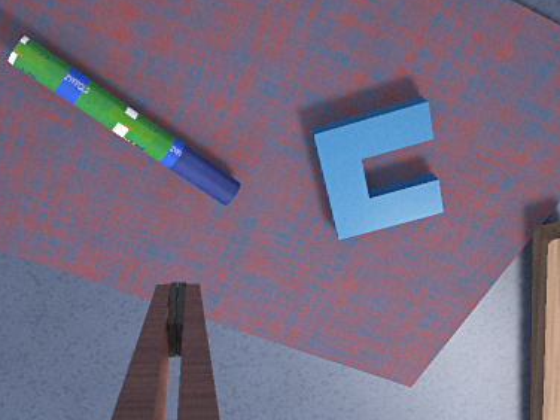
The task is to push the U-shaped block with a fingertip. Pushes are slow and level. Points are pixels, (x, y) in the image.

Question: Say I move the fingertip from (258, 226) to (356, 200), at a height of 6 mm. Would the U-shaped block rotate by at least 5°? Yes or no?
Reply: Yes

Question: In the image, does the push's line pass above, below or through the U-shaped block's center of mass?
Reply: Below it

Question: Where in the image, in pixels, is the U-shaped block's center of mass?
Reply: (372, 172)

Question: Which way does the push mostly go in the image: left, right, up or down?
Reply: right
